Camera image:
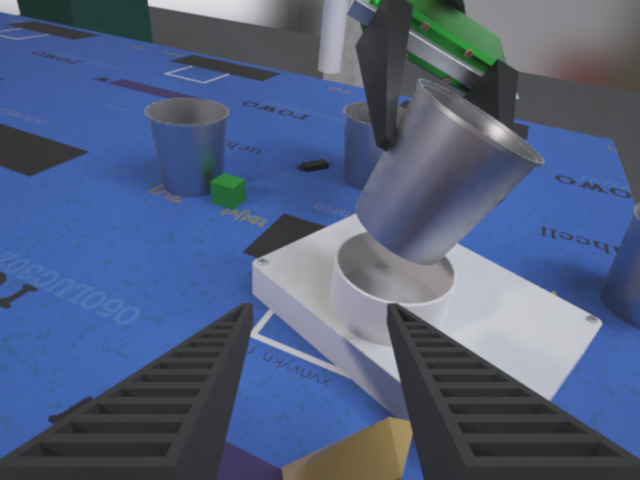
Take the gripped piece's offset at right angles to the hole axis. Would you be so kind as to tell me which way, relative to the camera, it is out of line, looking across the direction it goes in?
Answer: Away from the camera
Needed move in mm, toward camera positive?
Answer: 6.2 mm
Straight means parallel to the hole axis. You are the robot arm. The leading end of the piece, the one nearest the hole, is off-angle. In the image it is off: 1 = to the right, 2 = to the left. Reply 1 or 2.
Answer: 2
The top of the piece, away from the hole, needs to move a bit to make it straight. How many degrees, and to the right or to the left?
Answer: 22° to the left
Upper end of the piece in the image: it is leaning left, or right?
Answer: right
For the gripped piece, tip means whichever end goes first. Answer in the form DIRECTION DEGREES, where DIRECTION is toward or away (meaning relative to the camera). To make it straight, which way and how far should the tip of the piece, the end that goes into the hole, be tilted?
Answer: away 7
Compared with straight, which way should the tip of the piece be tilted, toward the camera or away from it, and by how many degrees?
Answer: Away from the camera, 7°
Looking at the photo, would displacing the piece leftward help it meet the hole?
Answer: No
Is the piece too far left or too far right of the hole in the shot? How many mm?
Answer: Left, 2.7 mm
